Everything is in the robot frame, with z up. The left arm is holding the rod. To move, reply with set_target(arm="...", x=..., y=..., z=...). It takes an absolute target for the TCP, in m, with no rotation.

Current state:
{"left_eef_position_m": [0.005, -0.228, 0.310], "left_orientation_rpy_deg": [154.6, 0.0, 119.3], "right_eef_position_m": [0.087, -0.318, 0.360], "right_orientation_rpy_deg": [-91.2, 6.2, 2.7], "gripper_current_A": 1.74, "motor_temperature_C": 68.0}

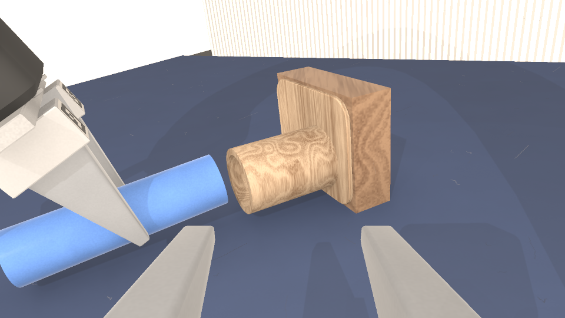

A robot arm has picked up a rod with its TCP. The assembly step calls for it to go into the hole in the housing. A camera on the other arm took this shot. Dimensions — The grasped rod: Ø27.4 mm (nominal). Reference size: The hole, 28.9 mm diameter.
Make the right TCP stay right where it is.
set_target(arm="right", x=0.087, y=-0.318, z=0.360)
